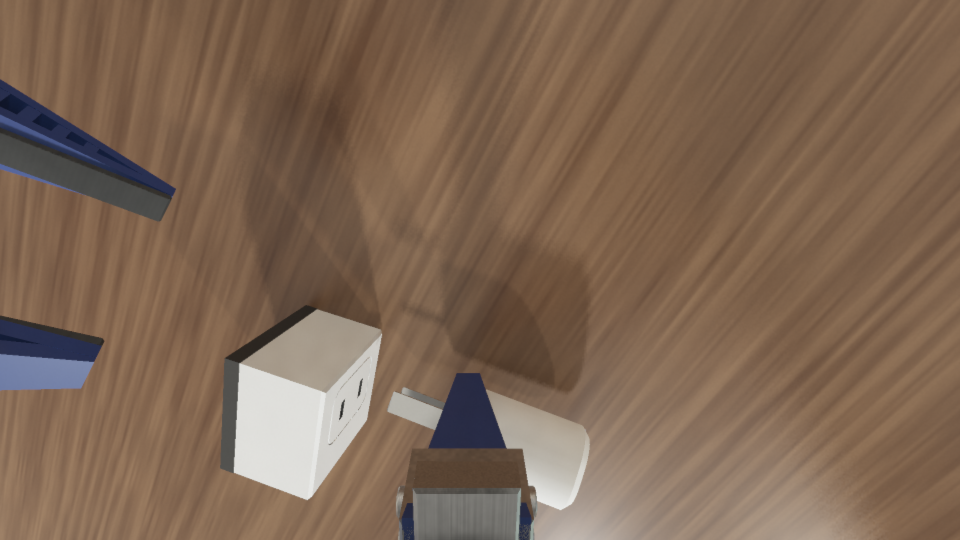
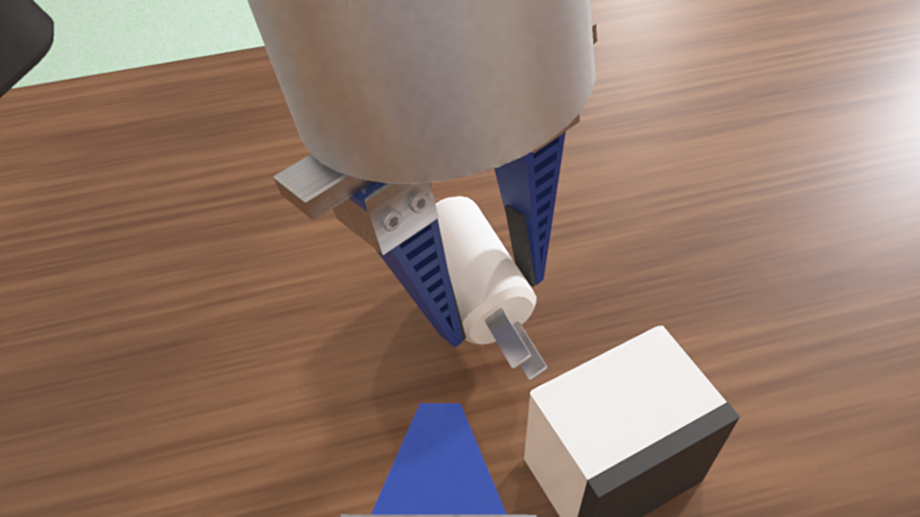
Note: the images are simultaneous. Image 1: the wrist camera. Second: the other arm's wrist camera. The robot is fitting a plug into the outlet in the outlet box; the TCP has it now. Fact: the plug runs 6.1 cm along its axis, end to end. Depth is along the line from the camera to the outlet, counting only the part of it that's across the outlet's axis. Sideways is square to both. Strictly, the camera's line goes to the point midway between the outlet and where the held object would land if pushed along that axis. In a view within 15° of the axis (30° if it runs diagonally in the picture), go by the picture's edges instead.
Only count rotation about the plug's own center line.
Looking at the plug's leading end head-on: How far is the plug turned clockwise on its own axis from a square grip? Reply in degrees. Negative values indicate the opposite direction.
-27
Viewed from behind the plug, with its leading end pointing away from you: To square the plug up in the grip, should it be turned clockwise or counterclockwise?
counterclockwise
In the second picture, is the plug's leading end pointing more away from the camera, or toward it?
toward
